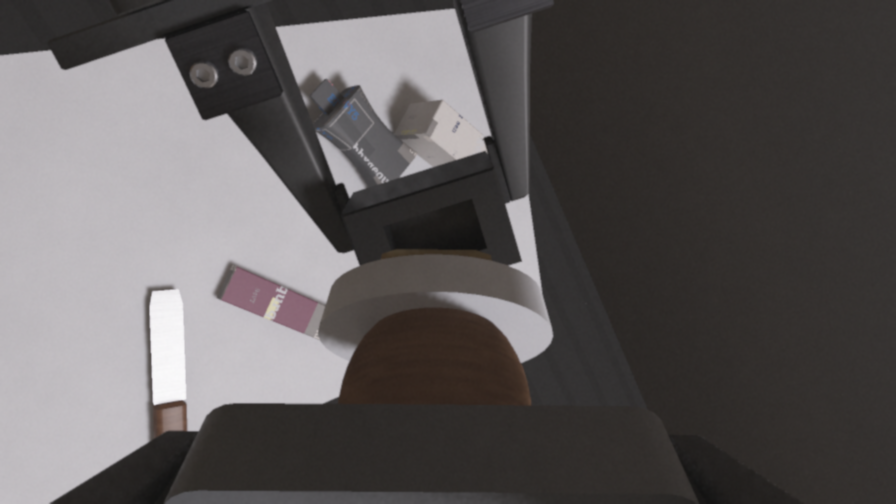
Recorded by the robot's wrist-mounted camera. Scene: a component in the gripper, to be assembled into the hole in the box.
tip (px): (436, 268)
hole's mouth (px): (435, 237)
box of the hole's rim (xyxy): [382, 198, 487, 275]
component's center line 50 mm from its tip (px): (433, 478)
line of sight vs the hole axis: 15°
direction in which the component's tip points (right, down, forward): [-0.01, -0.43, 0.90]
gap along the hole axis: 25.4 mm
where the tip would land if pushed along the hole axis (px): (435, 231)
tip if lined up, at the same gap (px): (436, 275)
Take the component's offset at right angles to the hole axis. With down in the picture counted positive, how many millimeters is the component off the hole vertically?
-1.3 mm
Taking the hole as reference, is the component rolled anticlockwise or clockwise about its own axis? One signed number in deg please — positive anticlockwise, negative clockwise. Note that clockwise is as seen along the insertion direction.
-18
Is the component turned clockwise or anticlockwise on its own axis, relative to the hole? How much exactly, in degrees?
clockwise, 18°
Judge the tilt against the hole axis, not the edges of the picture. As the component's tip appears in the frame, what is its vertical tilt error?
Tip tilted up
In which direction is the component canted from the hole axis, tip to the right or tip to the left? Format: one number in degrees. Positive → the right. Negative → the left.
1
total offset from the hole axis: 1.3 mm
